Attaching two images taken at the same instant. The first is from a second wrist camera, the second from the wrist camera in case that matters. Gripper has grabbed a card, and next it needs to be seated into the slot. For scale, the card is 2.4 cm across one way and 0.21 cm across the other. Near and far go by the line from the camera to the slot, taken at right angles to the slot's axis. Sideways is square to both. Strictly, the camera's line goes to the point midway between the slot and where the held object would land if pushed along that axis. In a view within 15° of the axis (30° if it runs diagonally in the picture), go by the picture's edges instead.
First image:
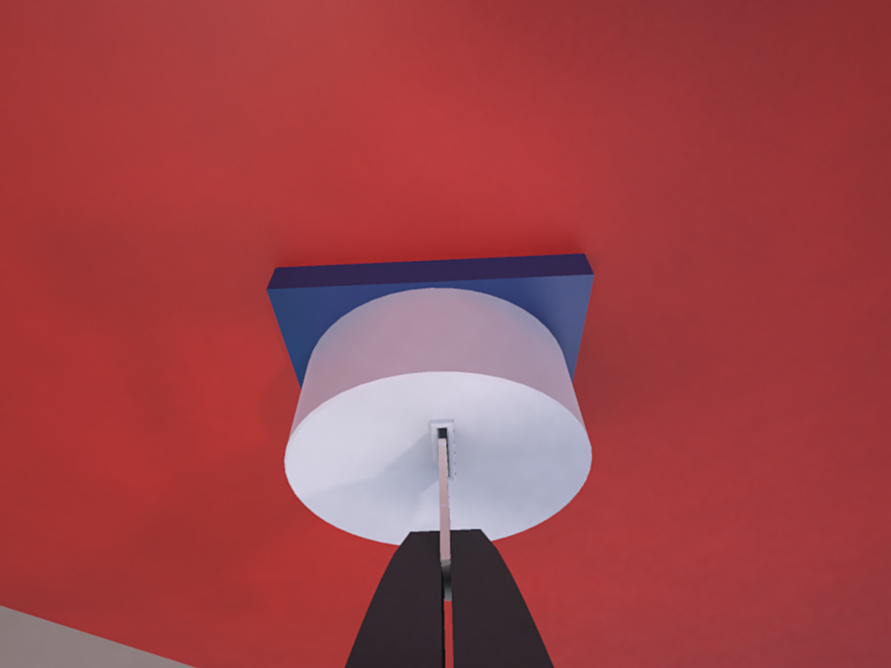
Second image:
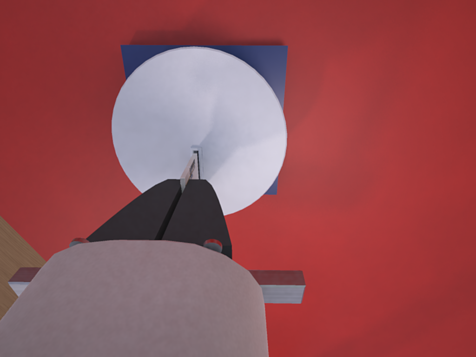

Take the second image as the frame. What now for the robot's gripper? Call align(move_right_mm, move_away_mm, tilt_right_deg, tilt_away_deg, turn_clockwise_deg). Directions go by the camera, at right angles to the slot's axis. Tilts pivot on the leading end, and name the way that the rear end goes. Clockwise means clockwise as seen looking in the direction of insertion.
align(-0.1, 0.0, 0, 0, 0)
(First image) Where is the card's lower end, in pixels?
[443, 463]
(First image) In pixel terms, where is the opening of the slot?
[443, 455]
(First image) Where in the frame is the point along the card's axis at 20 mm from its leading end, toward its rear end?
[445, 532]
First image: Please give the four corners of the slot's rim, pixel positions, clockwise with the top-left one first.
[437, 428], [447, 428], [449, 478], [441, 478]
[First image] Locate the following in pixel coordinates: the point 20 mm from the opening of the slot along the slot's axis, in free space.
[445, 520]
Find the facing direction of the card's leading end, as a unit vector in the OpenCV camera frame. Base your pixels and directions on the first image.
[-0.03, -0.66, 0.75]
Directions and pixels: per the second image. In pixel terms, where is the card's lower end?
[196, 174]
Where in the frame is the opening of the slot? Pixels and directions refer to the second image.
[197, 171]
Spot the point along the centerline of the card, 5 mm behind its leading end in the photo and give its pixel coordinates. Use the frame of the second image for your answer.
[195, 177]
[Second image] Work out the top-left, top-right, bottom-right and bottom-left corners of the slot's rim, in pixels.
[193, 150], [198, 150], [200, 191], [196, 191]
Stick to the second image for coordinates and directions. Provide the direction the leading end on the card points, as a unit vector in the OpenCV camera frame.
[0.01, -0.41, 0.91]
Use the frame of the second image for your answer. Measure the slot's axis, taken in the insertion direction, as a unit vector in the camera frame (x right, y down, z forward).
[0.01, -0.41, 0.91]
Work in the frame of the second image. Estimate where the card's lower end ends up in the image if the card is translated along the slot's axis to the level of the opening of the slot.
[197, 171]
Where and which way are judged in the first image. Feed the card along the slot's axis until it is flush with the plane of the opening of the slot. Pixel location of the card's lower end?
[443, 454]
